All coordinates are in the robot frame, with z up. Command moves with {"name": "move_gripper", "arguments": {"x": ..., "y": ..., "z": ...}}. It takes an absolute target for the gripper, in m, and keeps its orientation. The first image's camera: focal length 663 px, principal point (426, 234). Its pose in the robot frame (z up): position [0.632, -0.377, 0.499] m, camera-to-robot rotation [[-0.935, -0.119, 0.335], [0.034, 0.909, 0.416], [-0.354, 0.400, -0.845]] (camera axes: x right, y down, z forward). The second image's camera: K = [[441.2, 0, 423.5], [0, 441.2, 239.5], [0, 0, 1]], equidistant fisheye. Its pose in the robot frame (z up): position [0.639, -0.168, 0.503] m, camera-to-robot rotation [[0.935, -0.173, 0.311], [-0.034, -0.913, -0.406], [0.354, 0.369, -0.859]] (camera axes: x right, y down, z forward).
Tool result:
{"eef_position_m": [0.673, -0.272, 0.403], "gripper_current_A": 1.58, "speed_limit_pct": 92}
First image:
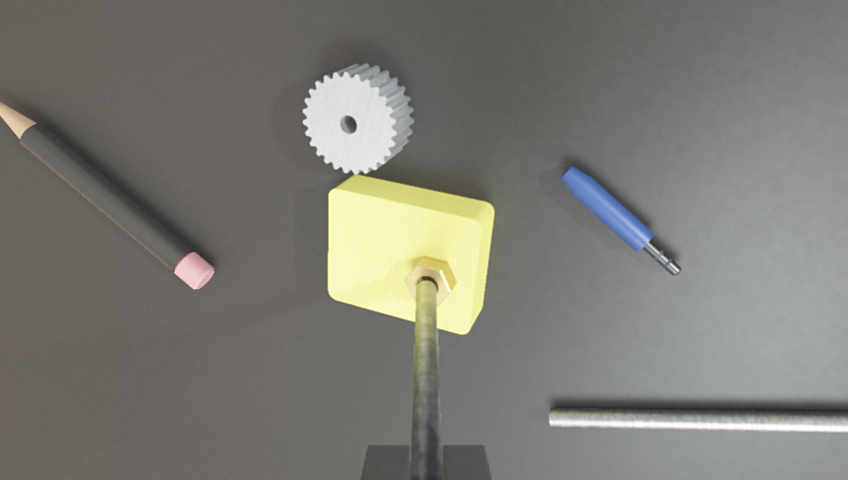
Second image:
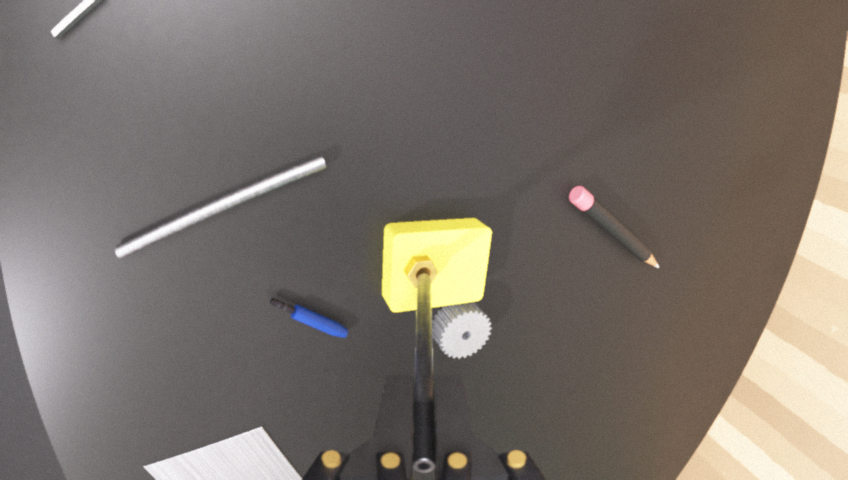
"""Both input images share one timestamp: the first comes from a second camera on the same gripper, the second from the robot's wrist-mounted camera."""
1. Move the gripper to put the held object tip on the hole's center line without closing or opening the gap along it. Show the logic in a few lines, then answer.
Now at [0.673, -0.272, 0.403]
Move by [0.001, 0.001, 0.000]
x: 0.673 + 0.001 = 0.674
y: -0.272 + 0.001 = -0.271
z: 0.403 + 0.000 = 0.403
Answer: {"name": "move_gripper", "arguments": {"x": 0.674, "y": -0.271, "z": 0.403}}
